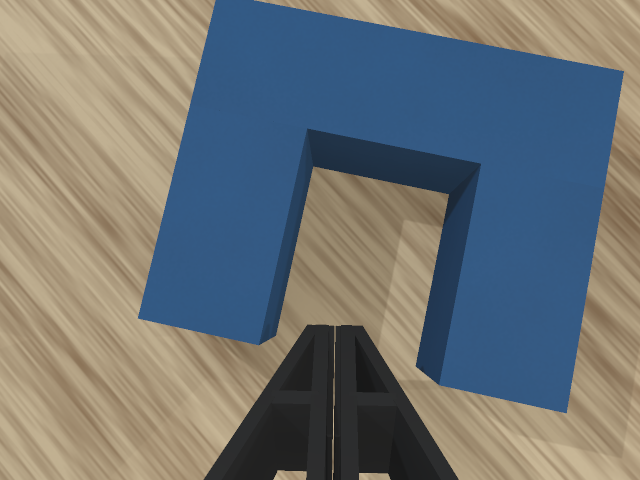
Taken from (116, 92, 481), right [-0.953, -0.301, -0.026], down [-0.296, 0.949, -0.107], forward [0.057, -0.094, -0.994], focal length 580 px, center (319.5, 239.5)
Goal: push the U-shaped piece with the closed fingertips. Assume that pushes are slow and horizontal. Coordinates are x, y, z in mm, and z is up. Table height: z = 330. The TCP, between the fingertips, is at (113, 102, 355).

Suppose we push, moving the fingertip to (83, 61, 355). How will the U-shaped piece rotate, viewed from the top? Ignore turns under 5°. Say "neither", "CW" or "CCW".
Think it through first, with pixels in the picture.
The push goes from (334, 352) to (523, 211).
In the picture, it goes mostly right.
The center of mass is at (381, 187). Projected to the push's height, it's at (384, 180).
The push's line passes below the center of mass.
Pushing right, below the center of mass, turns it counterclockwise.
Answer: CCW
